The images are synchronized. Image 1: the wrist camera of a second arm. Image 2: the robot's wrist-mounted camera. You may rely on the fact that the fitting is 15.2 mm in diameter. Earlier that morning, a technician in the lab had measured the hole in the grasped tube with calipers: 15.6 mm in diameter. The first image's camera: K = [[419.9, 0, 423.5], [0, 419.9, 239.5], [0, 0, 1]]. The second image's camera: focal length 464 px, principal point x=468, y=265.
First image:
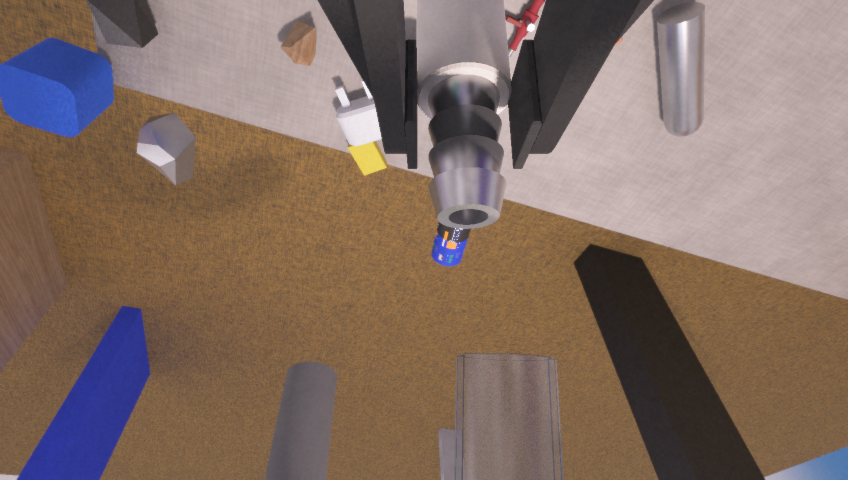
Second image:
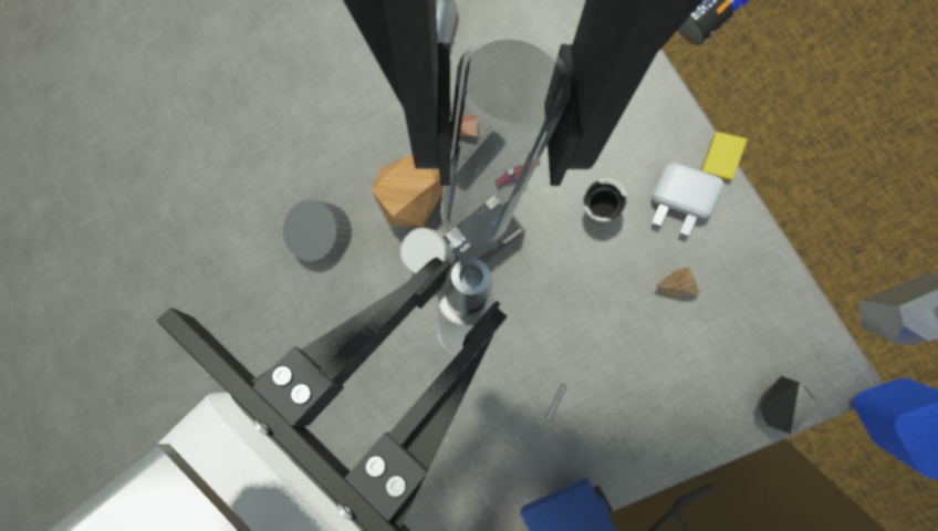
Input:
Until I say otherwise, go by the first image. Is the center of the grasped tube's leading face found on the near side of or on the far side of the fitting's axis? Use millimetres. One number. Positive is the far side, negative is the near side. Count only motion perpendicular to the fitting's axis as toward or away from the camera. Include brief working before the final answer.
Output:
The first image: leading end at x=505, y=357, fitting at x=468, y=217
The second image: leading end at x=475, y=213, fitting at x=471, y=276
Let g be the gap along the axis, d the offset away from the first image's camera, and s the offset to the right in the first image
s ≈ 5.5 mm
In the first image it looks 26.3 mm out along the axis: 0.92 g + 0.39 d - 0.01 s = 26.3
In the second image it looks 16.4 mm out along the axis: 0.3 g + 0.9 d + 0.33 s = 16.4
Solving: g = 25.4 mm, d = 7.8 mm
=> 7.8
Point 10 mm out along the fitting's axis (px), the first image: x=470, y=267
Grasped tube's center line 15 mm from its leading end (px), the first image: x=506, y=446
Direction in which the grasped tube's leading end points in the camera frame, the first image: [0.05, -0.94, 0.33]
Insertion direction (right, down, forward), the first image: [0.00, -0.94, 0.35]
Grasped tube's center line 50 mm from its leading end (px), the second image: x=511, y=90
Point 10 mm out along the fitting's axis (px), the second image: x=473, y=266
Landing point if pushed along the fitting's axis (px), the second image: x=469, y=246
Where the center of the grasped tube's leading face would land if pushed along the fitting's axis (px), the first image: x=497, y=230

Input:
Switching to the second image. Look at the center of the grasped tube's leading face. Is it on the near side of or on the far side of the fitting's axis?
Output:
Far side

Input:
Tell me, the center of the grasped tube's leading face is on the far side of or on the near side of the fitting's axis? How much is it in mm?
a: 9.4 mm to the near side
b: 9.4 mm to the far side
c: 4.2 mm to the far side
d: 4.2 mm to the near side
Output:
b
